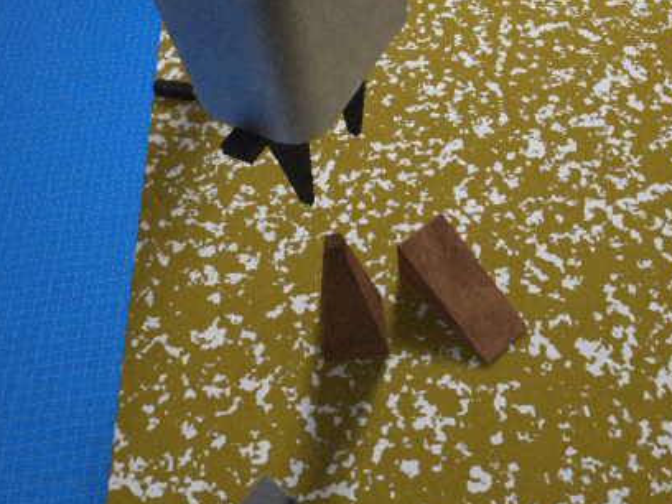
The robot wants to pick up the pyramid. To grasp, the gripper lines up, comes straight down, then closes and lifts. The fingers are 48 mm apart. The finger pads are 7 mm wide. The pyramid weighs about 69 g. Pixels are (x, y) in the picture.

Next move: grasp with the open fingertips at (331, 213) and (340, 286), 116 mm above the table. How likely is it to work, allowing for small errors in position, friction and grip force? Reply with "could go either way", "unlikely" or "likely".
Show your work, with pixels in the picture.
Way in: clear.
The fingers overlap it by 6 mm from their tips.
Width at the pads: 10 mm
Once gripped, the pads press on it about 10° from head-on.
Weight: about 69 g
Center of mass: (349, 307), 1 mm horizontally from the middle of where it's gripped
The pads can hold that.
Answer: likely
